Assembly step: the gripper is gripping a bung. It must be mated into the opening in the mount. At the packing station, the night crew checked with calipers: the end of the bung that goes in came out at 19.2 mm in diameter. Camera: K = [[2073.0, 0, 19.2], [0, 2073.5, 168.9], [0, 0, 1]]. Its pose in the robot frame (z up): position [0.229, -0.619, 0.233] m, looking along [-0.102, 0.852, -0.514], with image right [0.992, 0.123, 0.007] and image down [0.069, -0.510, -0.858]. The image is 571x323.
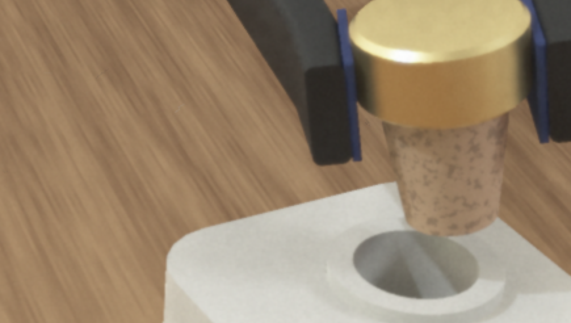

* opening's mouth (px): [415, 263]
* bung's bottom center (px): [451, 212]
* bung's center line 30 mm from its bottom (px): [440, 42]
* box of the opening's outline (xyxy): [352, 230, 479, 299]
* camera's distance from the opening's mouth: 33.9 cm
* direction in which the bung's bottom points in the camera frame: [0.15, 0.87, 0.46]
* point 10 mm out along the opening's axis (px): [422, 211]

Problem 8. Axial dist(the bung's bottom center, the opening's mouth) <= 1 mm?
no
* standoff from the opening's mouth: 9.2 mm
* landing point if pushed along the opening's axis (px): [444, 261]

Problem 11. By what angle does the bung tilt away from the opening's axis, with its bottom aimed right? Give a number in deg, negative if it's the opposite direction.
10

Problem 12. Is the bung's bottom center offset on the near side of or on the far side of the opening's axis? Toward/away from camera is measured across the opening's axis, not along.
far side

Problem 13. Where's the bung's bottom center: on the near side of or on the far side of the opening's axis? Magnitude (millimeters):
far side, 1.8 mm

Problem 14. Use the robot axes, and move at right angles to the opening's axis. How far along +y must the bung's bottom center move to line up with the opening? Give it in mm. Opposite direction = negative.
-1.3

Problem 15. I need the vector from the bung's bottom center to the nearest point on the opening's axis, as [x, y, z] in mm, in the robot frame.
[-4.7, -1.3, 0.0]

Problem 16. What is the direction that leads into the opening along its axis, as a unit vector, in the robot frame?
[0.00, 0.00, -1.00]

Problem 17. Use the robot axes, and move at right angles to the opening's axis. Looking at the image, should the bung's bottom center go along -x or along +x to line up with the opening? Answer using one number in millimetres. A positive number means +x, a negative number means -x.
-4.7
